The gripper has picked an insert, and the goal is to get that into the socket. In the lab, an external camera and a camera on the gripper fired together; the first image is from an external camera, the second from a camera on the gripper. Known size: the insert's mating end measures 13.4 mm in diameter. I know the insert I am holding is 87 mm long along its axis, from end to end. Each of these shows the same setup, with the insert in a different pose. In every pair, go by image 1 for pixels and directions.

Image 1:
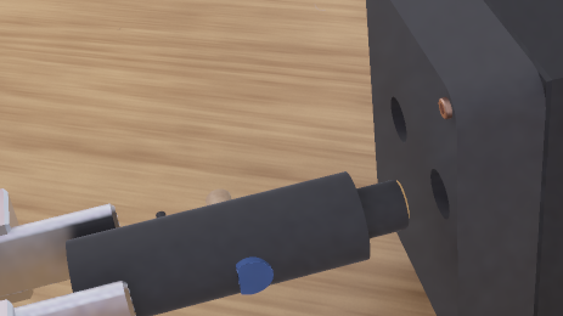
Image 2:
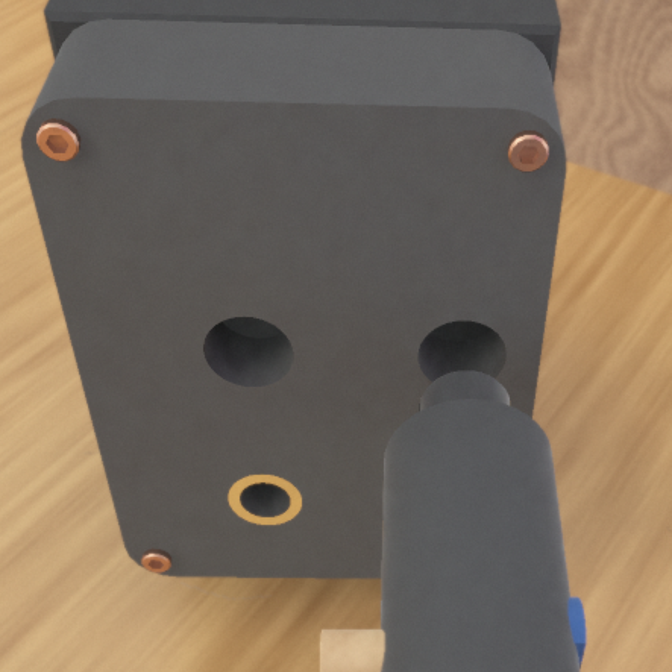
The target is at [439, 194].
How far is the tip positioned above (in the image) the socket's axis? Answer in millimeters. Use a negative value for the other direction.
0.0

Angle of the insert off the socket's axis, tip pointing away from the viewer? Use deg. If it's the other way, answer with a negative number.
0

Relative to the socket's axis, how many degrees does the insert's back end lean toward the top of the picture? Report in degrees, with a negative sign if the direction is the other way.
0

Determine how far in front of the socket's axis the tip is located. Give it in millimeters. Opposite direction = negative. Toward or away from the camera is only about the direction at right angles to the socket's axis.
0.0

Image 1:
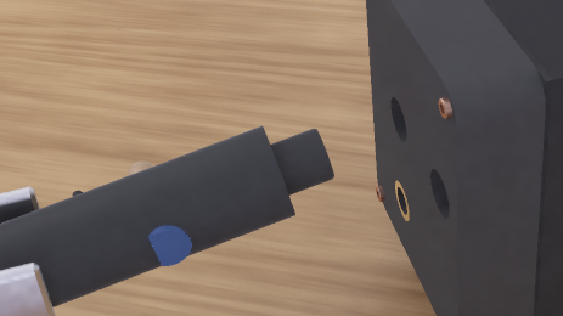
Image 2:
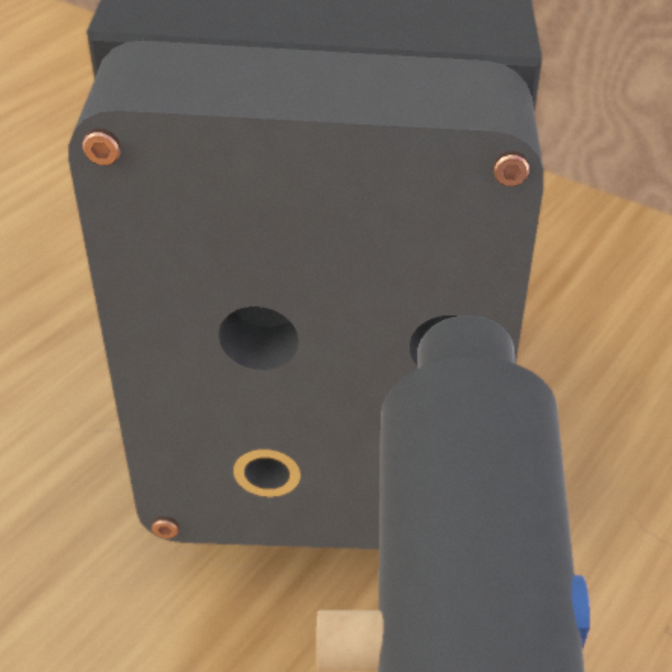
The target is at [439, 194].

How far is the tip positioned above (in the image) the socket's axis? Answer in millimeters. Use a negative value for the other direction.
17.2

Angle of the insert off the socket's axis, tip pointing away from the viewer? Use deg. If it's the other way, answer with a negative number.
-6

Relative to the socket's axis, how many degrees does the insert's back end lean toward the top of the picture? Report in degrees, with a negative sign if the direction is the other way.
-7

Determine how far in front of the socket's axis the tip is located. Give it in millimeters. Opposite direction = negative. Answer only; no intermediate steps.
16.4

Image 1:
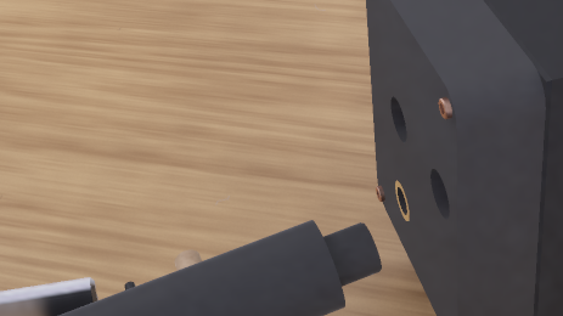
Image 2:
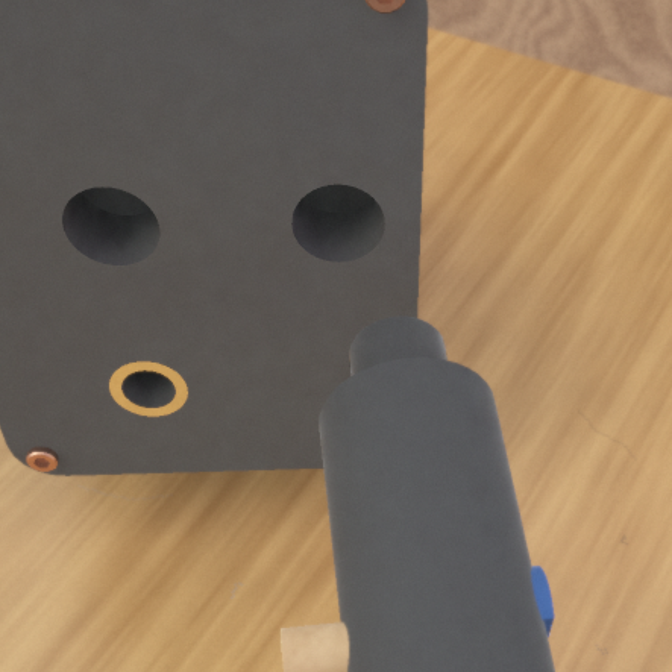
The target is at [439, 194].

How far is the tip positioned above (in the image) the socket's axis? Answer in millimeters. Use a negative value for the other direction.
-8.7

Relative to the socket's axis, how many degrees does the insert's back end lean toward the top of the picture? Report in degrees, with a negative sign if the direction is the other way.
-6

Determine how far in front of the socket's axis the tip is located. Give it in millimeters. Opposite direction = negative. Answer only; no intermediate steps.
1.6
